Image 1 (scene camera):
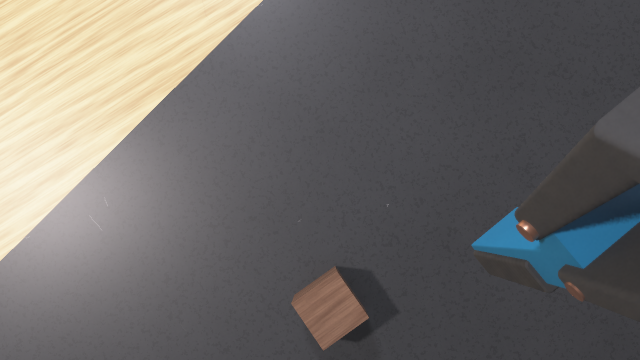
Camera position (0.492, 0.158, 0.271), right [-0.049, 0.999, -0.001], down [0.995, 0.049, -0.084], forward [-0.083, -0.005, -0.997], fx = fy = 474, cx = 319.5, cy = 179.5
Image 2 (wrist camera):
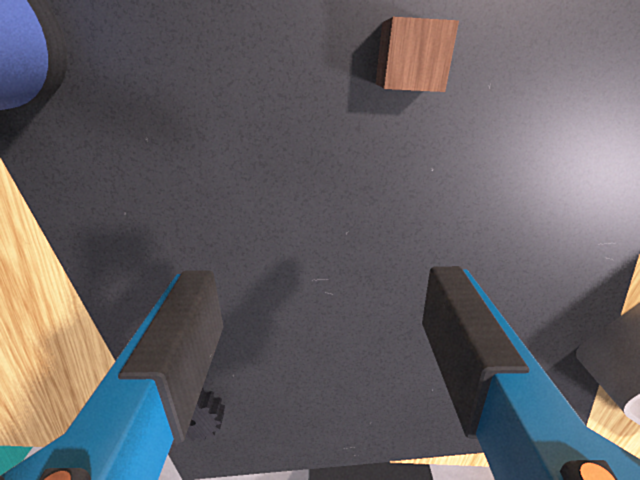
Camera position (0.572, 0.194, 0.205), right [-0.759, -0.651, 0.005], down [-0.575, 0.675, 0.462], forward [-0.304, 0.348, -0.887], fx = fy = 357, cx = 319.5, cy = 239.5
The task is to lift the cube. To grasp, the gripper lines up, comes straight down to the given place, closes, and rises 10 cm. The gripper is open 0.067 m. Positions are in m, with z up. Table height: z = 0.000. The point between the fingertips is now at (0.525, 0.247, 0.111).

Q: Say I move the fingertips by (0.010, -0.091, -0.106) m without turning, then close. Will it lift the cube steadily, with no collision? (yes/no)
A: yes

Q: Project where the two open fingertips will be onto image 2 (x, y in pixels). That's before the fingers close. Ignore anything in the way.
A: (356, 44) and (493, 41)

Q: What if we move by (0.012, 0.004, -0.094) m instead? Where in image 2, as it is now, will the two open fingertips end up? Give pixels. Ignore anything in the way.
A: (238, 188) and (359, 186)

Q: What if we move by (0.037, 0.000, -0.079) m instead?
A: (195, 162) and (332, 160)

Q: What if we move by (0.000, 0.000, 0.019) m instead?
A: (202, 341) and (443, 337)

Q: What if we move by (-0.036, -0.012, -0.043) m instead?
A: (325, 266) and (473, 264)
